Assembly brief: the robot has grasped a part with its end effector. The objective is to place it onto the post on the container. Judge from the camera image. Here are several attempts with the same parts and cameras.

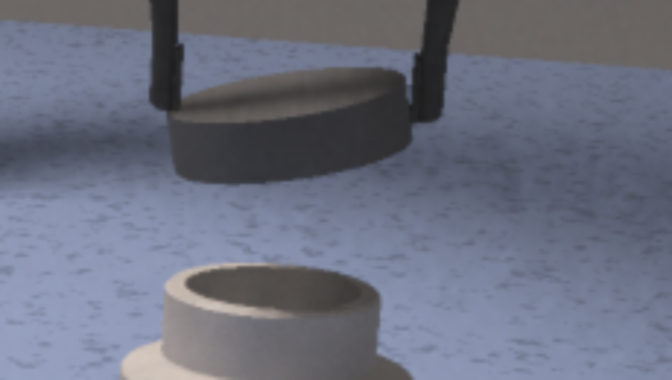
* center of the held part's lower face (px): x=292, y=154
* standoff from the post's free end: 3.34 cm

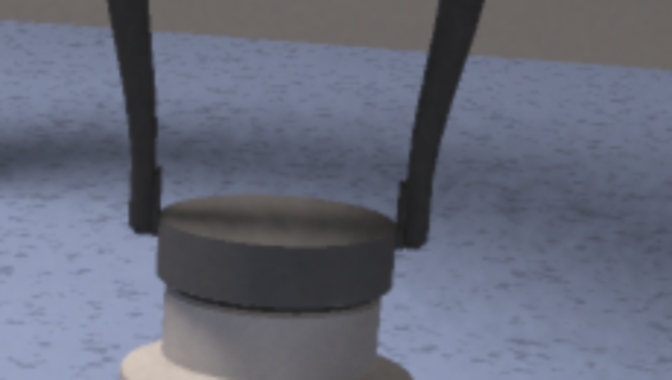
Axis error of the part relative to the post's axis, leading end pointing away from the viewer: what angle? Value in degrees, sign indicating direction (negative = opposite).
0
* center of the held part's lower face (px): x=273, y=279
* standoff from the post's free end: 0.21 cm

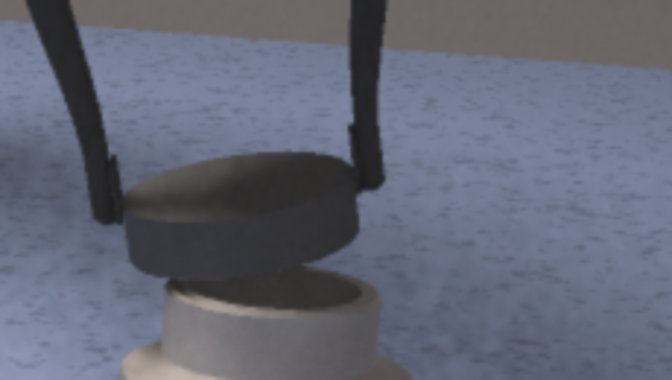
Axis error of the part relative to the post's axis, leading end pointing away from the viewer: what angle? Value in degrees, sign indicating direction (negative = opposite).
+4
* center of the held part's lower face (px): x=243, y=242
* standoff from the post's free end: 0.82 cm

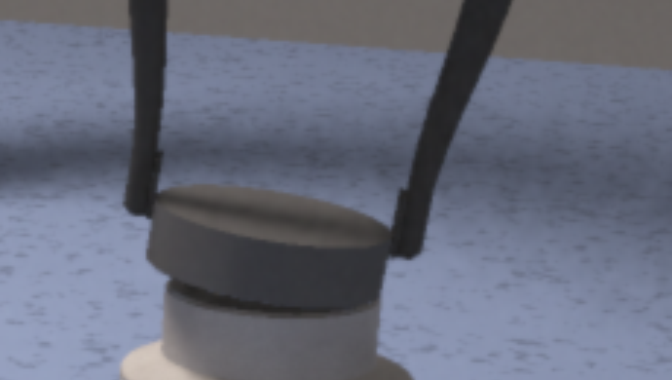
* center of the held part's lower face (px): x=262, y=274
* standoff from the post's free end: 0.46 cm

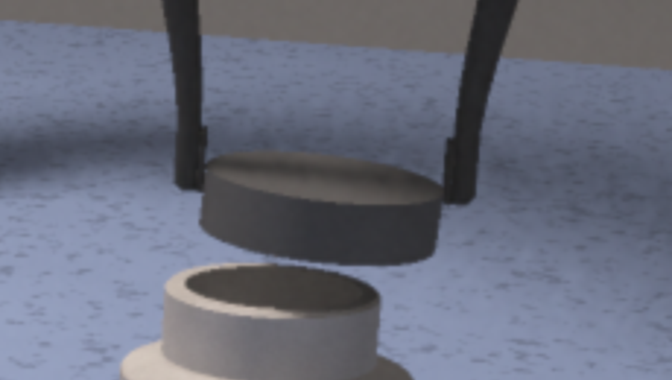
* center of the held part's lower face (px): x=316, y=236
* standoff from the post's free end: 1.28 cm

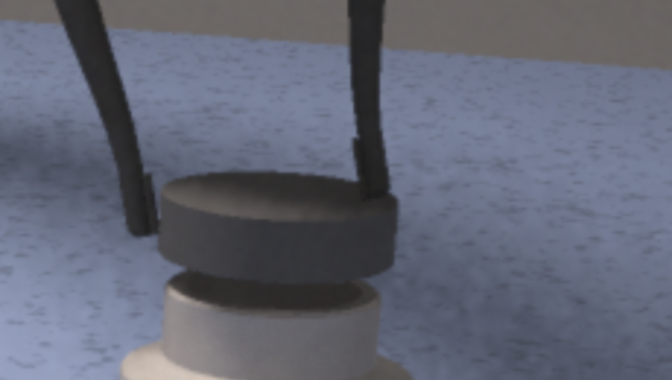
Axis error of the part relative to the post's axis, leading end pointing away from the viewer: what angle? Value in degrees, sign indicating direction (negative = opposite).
0
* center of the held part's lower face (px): x=274, y=255
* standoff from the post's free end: 0.81 cm

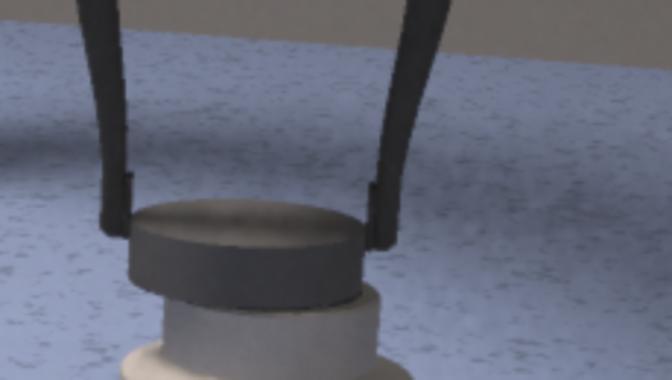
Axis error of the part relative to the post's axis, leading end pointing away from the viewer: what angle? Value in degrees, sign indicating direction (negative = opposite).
-1
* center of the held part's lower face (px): x=244, y=281
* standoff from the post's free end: 0.06 cm

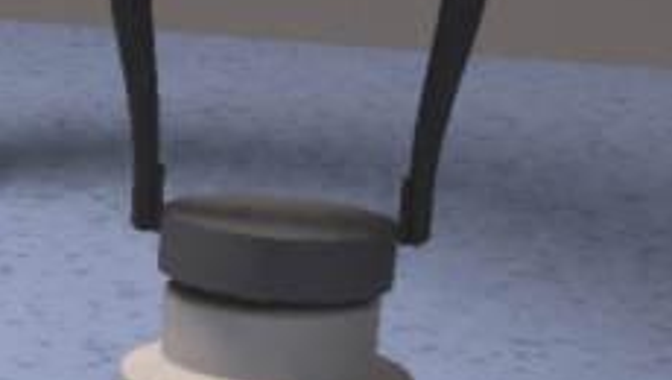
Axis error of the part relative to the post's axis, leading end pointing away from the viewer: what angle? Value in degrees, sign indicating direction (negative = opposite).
-2
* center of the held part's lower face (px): x=274, y=275
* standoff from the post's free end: 0.29 cm
